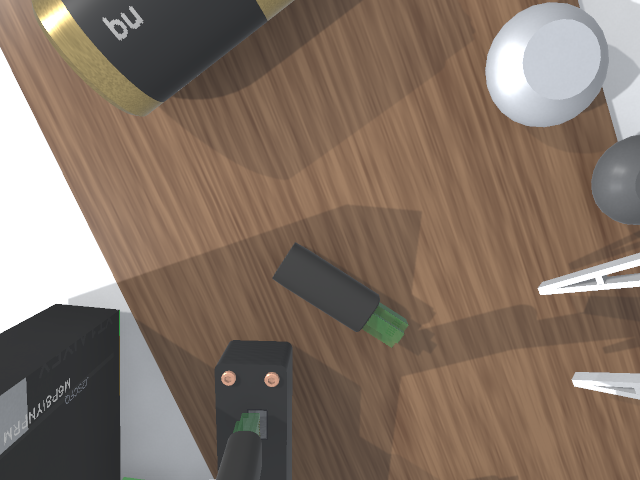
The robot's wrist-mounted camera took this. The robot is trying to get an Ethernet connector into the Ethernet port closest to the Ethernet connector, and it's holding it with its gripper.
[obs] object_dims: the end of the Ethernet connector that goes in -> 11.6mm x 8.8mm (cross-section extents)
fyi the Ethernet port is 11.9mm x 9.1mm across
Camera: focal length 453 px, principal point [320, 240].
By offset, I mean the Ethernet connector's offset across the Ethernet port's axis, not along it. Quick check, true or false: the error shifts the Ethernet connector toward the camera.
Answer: True

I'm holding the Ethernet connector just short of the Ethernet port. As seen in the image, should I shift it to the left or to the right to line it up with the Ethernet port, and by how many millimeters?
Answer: To the right, 2.0 mm

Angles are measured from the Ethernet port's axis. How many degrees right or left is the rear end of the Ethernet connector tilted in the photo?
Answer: 2.5° right.

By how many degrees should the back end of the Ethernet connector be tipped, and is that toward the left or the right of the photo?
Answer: 2.5°, toward the left.
